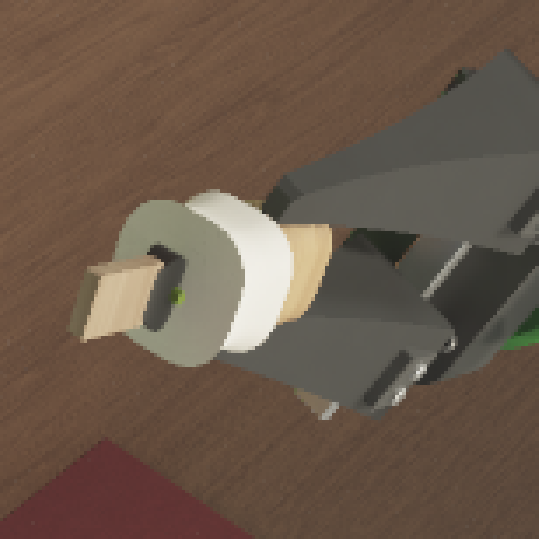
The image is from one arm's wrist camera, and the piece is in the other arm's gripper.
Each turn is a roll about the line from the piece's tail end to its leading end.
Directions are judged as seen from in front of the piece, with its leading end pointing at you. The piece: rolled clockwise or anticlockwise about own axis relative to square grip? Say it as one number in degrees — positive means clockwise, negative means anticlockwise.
-16
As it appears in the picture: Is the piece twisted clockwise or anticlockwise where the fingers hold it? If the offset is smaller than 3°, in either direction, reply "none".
Anticlockwise
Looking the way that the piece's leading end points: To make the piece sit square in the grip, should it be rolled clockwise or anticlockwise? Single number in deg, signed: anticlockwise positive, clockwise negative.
+16
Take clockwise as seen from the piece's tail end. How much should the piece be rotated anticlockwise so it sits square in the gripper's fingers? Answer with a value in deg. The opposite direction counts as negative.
+16
